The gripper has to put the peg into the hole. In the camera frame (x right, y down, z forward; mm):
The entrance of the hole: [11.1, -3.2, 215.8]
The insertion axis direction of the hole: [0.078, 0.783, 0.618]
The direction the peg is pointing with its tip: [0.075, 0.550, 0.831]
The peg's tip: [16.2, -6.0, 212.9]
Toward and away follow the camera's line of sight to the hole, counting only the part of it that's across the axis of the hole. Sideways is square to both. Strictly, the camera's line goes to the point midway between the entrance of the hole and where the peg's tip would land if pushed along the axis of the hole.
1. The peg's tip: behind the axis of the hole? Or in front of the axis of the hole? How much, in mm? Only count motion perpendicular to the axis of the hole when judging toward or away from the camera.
in front, 0.4 mm
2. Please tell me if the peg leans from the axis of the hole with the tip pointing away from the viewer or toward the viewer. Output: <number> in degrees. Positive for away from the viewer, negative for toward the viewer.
+18
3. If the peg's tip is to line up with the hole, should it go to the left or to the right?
left
